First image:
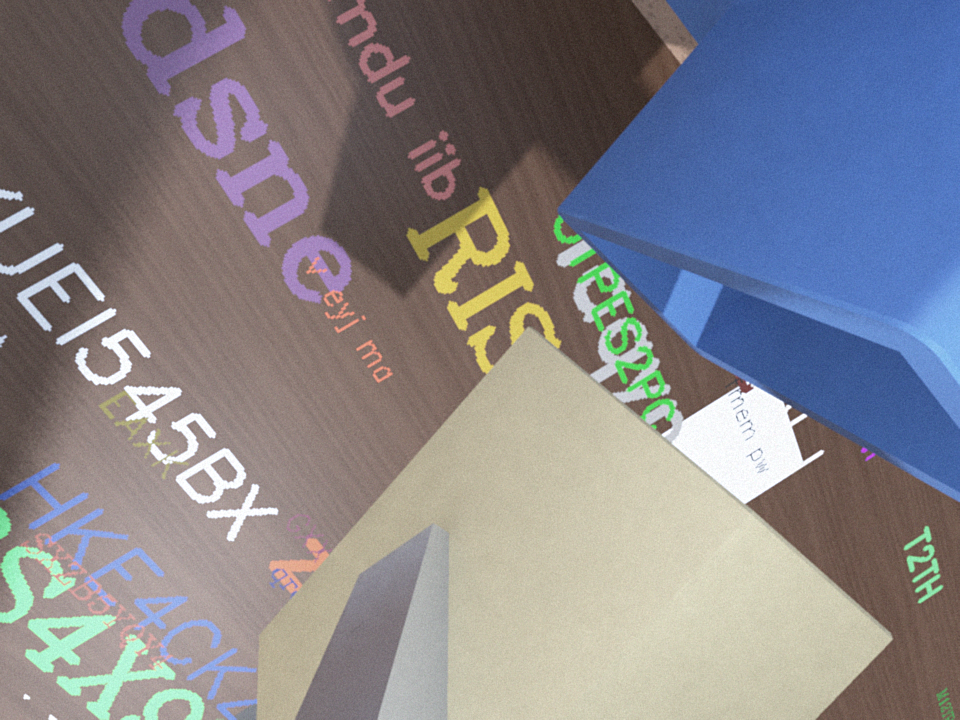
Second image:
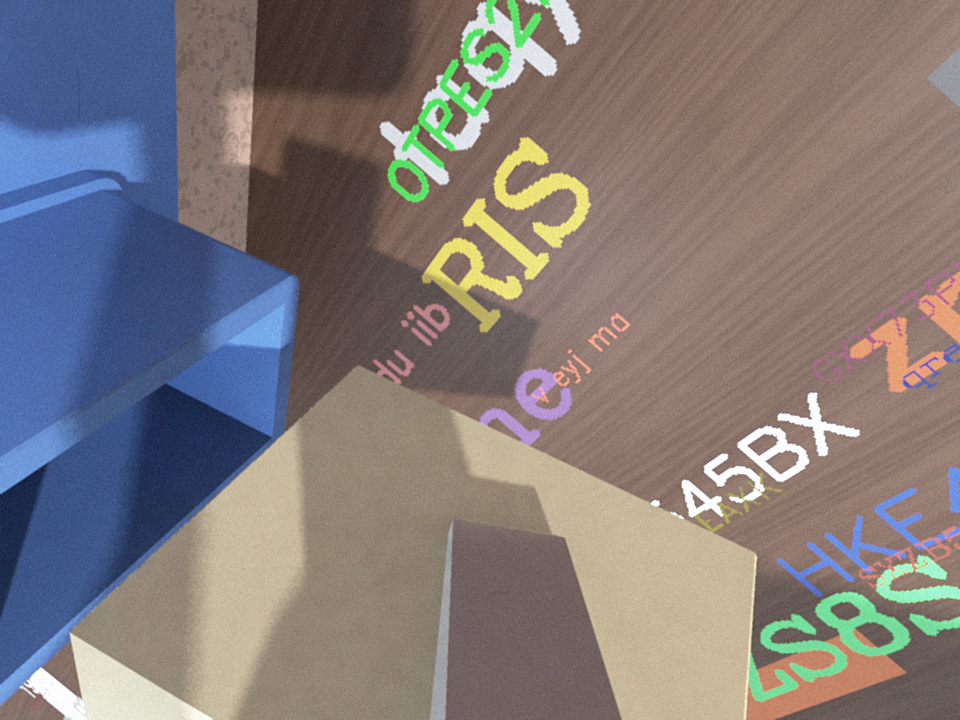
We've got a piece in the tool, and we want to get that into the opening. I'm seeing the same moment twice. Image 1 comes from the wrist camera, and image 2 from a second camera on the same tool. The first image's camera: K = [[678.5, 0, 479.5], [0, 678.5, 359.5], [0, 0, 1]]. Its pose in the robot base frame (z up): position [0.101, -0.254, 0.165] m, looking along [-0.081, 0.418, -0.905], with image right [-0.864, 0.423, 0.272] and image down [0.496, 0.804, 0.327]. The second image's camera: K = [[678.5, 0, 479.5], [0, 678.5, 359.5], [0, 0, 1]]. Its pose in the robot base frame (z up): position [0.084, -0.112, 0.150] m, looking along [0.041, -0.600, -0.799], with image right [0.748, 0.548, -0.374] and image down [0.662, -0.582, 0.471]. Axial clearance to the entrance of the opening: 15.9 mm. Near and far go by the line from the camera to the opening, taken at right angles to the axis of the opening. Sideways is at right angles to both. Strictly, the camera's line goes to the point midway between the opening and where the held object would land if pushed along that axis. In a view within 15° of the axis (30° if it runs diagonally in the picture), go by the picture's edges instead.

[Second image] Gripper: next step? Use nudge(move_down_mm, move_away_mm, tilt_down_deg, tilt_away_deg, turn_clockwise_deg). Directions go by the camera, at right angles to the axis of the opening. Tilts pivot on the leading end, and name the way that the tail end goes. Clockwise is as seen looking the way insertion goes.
nudge(-0.4, 0.2, 0, 0, 0)
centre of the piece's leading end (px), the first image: (671, 446)
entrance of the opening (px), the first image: (757, 348)
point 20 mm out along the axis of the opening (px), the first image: (647, 468)
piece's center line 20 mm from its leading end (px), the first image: (564, 563)
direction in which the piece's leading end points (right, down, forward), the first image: [0.65, -0.75, -0.08]
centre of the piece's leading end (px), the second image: (243, 528)
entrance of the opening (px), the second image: (152, 476)
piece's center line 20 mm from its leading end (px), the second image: (369, 596)
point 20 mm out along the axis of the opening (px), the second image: (270, 539)
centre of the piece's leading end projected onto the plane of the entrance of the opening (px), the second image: (149, 478)
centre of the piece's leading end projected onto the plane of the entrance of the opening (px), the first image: (759, 349)
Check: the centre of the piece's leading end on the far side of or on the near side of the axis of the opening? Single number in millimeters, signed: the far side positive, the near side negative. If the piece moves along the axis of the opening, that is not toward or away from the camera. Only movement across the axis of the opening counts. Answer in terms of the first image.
-0.3
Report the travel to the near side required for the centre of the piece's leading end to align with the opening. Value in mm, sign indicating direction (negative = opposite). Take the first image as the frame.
-0.3
